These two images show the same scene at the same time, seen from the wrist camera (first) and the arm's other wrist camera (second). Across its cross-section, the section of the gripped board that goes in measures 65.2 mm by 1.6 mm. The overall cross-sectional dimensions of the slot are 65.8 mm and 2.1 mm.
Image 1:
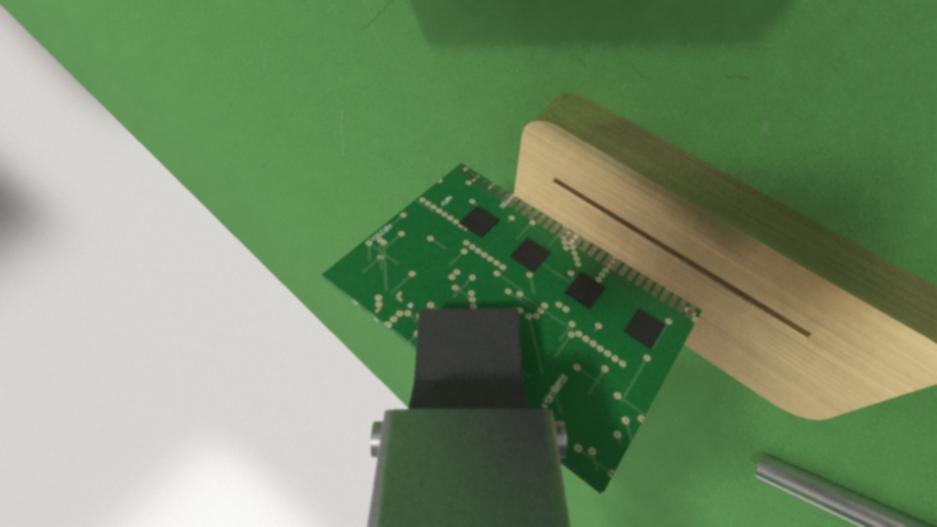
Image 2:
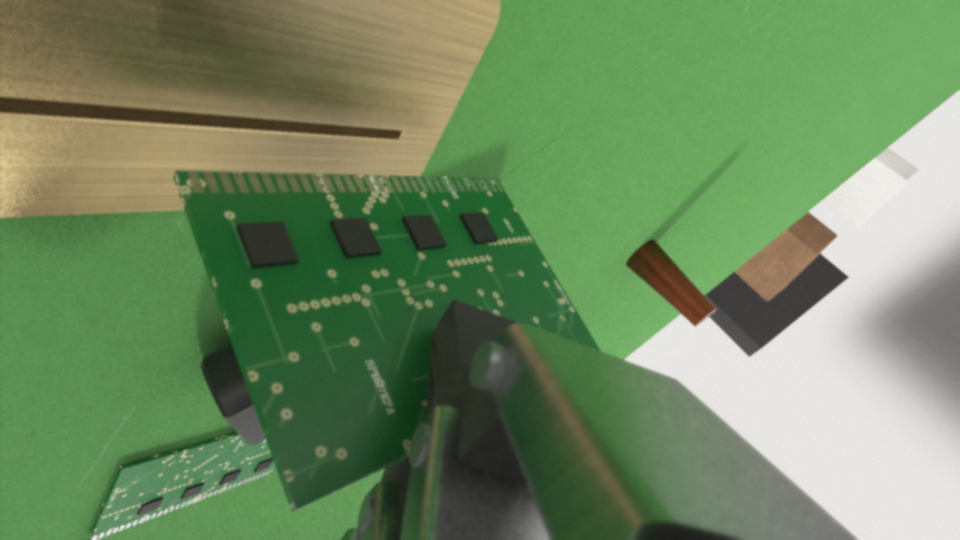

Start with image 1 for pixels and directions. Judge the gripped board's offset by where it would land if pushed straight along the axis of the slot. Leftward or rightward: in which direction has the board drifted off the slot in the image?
Leftward
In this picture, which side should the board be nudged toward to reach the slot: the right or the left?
It should be nudged toward the right.
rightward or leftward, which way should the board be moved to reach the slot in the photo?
rightward
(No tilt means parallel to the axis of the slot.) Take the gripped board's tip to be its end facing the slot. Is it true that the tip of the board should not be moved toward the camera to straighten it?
No
